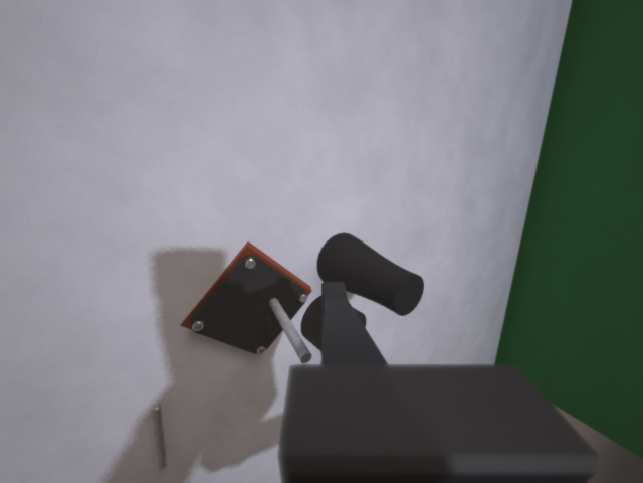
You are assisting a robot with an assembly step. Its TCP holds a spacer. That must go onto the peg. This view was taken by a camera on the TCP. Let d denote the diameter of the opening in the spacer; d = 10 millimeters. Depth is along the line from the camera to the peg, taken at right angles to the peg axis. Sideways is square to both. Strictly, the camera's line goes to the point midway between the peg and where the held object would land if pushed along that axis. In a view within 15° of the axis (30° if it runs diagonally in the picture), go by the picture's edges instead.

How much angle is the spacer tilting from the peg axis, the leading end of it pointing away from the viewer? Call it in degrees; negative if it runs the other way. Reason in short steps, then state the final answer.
Leading end at (319, 316)
10 mm back along its center line: (334, 327)
If it were straight, that would be at (330, 329)
The difference has a component of 2.1 px away from the viewer
At about 1.55 px/mm, that's 2.1 / 1.55 = 1.4 mm
Its tail end leans asin(1.4 / 10) = 8° that way, so its leading end points toward the viewer
Answer: -8
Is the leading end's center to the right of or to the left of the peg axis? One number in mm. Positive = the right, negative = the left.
16.4
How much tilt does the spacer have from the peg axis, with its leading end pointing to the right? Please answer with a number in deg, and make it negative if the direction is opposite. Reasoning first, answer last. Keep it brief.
Leading end at (319, 316)
10 mm back along its center line: (334, 327)
If it were straight, that would be at (330, 329)
The difference has a component of 5.3 px to the right
At about 2.32 px/mm, that's 5.3 / 2.32 = 2.3 mm
Its tail end leans asin(2.3 / 10) = 13° that way, so its leading end points to the left
Answer: -13
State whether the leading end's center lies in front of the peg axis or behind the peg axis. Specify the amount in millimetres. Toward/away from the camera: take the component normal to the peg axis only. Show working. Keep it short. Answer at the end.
Leading end at (319, 316), peg at (306, 358)
Gap along the axis ≈ 4.4 mm
Pushed straight on, it lands at (314, 310)
Its miss has a component of 31.9 px toward the viewer
Scale that way ≈ 1.37 px/mm
Offset = 31.9 / 1.37 = 23.3 mm
Answer: 23.3 mm in front
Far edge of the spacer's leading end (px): (325, 328)
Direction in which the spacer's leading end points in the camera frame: [-0.69, -0.29, 0.66]
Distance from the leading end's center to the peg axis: 28.5 mm
